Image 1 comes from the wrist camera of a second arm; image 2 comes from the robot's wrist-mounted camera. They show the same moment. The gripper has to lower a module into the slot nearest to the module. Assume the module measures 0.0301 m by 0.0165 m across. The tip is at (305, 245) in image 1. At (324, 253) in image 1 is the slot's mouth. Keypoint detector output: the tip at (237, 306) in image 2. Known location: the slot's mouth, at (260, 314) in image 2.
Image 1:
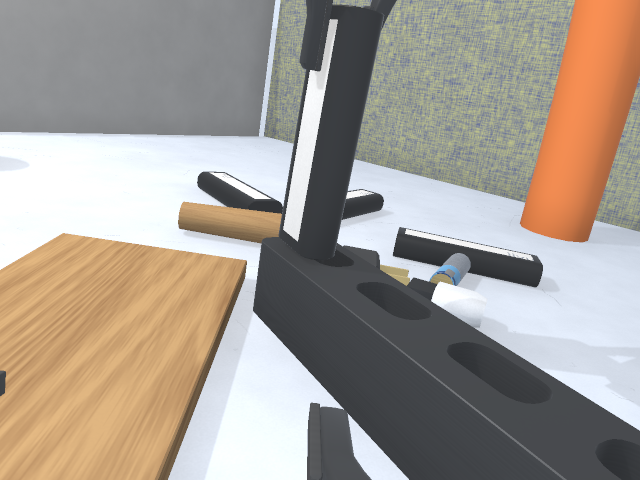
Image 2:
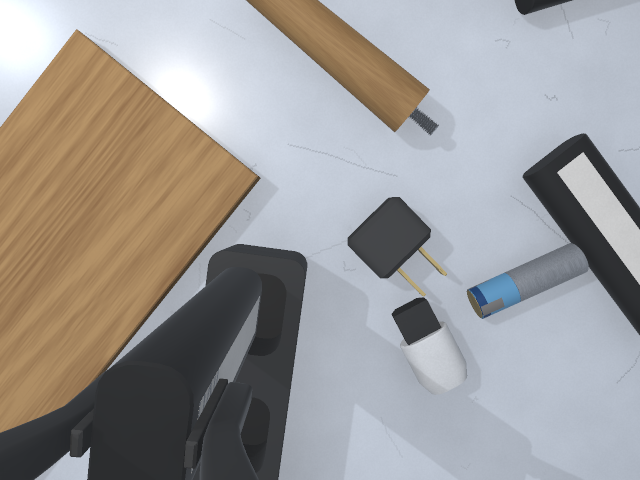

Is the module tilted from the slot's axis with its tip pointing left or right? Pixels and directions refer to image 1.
Left
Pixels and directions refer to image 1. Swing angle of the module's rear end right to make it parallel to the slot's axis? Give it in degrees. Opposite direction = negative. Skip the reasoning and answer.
-1.6
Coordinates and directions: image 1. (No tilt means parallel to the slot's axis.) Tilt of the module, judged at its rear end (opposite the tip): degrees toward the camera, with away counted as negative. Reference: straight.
2.5°
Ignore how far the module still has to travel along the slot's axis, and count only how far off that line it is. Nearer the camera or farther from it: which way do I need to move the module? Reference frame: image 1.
Farther from it.
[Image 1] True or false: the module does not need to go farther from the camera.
False
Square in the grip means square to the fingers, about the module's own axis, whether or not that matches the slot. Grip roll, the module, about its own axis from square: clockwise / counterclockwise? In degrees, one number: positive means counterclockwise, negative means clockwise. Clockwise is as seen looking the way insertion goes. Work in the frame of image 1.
-1.7
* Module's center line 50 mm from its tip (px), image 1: (327, 129)
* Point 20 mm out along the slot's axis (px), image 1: (331, 208)
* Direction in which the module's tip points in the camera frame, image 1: [-0.18, 0.93, 0.33]
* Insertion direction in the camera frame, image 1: [-0.16, 0.94, 0.29]
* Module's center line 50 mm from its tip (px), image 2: (203, 354)
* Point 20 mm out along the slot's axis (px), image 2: (252, 328)
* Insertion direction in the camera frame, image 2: [-0.02, -0.06, 1.00]
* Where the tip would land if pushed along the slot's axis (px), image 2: (238, 305)
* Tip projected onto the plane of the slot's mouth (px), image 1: (304, 251)
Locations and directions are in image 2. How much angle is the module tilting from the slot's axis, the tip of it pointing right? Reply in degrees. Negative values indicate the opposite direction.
0.5
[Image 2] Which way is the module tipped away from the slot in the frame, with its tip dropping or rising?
rising
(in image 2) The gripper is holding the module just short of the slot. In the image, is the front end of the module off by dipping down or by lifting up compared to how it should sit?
up
